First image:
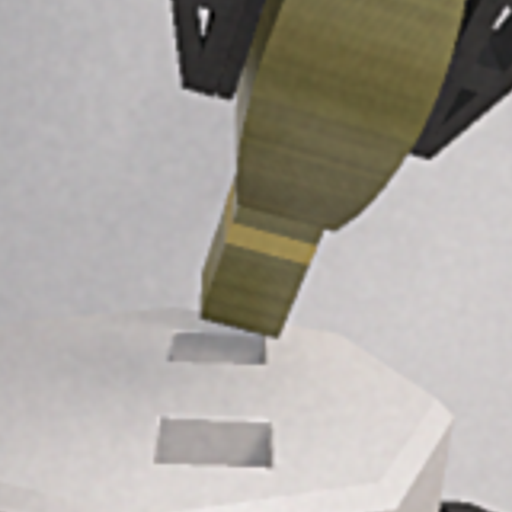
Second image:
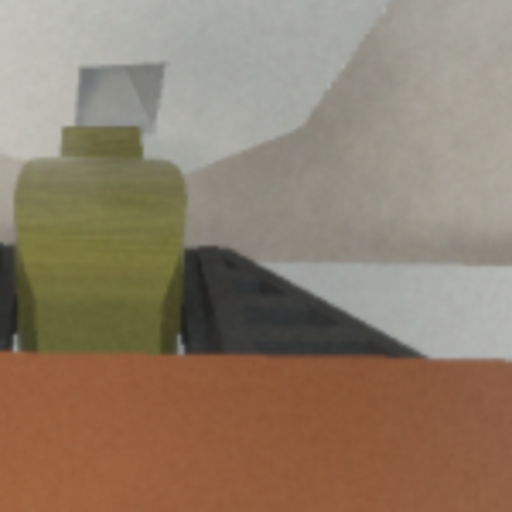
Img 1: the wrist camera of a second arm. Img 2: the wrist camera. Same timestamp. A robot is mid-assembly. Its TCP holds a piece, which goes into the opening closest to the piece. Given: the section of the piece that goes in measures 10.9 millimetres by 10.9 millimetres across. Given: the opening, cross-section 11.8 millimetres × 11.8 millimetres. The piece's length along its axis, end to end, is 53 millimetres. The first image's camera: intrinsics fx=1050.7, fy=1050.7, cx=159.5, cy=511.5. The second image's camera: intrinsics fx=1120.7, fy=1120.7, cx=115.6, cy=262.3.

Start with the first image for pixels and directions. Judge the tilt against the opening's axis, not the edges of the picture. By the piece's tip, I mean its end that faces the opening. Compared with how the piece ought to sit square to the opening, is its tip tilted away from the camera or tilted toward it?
Away from the camera
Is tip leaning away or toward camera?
away
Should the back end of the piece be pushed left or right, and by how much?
Left, 15.2°
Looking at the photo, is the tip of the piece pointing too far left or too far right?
It's pointing too far left.
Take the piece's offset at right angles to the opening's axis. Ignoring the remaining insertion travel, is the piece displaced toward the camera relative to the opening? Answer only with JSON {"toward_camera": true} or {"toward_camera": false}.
{"toward_camera": false}
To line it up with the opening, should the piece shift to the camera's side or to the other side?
the camera's side
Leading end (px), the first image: (238, 307)
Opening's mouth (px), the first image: (217, 346)
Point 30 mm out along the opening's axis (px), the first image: (229, 96)
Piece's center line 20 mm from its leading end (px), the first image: (290, 171)
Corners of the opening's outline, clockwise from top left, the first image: (174, 330), (262, 333), (265, 364), (169, 360)
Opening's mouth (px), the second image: (119, 102)
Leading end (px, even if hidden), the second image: (101, 161)
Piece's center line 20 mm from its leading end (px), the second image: (100, 224)
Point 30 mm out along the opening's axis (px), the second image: (181, 249)
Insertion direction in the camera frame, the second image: [-0.25, -0.69, 0.69]
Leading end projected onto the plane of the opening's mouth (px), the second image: (96, 148)
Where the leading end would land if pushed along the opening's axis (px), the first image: (237, 327)
